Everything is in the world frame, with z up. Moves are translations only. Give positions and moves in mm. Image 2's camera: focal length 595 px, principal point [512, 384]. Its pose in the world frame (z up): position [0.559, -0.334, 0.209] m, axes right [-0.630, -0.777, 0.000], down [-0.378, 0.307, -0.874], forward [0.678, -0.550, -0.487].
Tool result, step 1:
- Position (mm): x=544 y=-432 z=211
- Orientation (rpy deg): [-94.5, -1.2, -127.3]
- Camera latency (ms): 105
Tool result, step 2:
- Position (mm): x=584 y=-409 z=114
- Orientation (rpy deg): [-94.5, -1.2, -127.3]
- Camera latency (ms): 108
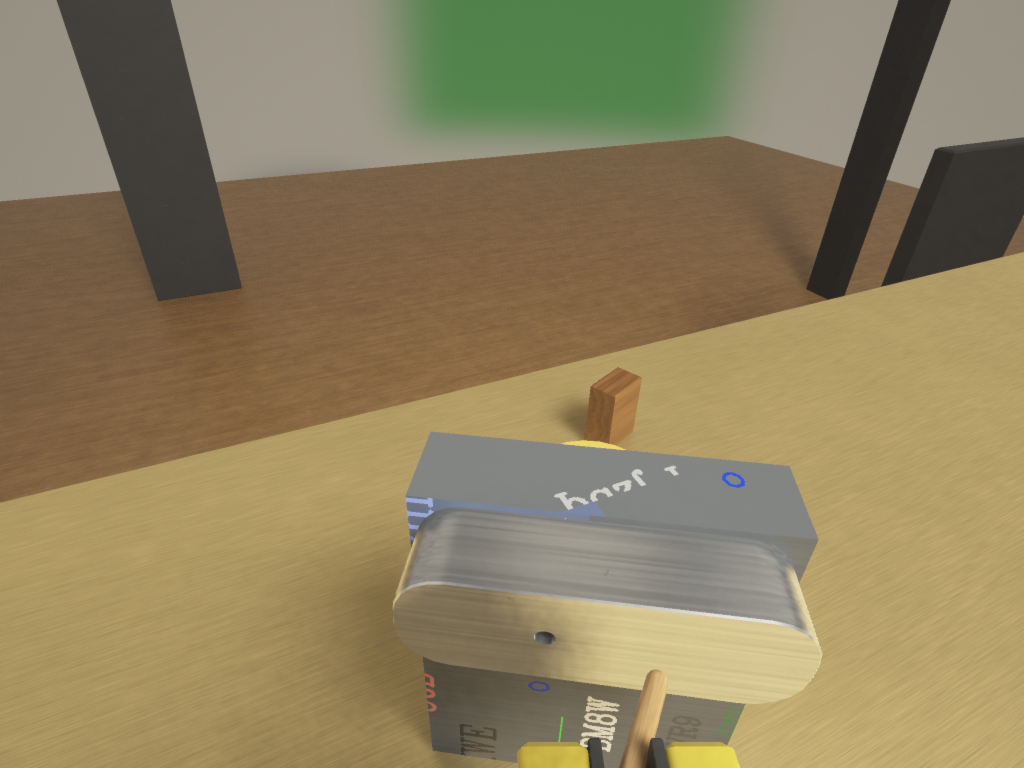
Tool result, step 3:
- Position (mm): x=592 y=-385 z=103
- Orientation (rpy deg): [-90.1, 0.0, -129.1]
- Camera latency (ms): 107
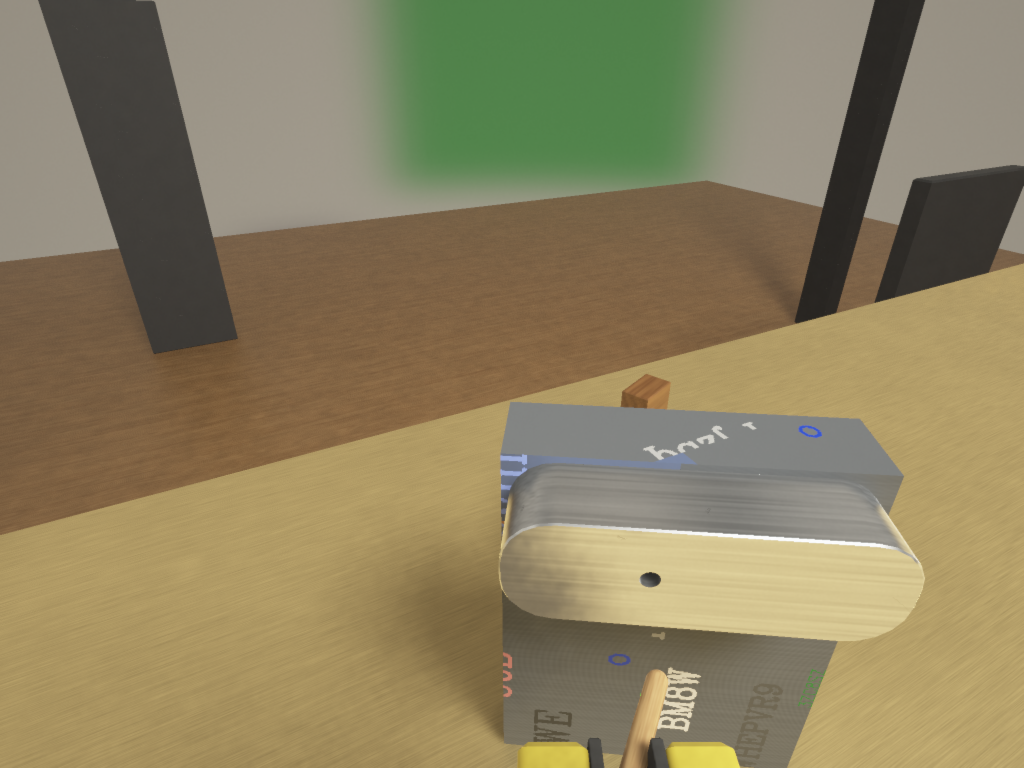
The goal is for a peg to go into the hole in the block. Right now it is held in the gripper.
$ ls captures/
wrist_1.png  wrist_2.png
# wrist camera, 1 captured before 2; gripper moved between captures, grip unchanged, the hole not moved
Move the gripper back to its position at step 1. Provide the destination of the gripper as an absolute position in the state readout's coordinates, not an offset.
x=544 y=-432 z=211
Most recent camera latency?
107 ms
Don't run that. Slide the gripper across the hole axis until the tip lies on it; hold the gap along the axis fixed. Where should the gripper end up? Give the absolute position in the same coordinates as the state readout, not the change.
x=592 y=-385 z=106
